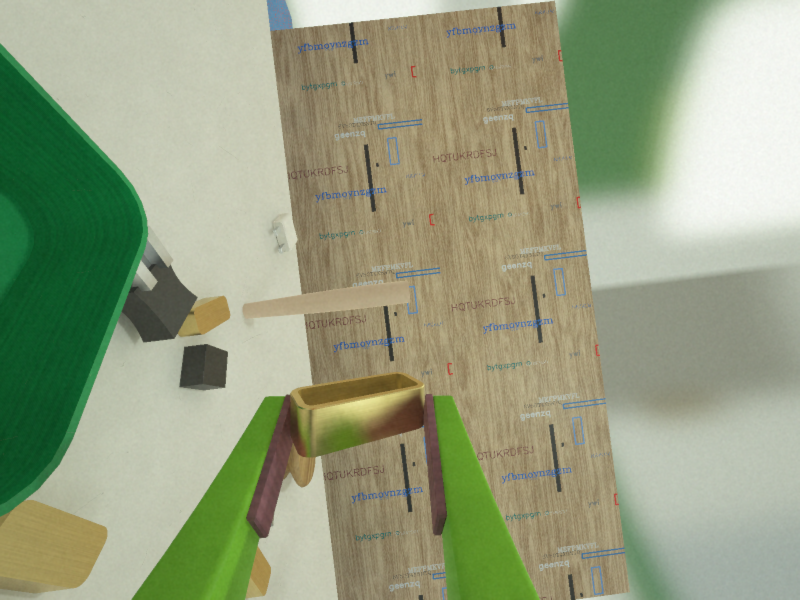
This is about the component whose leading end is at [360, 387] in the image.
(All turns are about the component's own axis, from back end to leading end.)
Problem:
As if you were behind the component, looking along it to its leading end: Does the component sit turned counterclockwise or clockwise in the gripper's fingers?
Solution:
clockwise
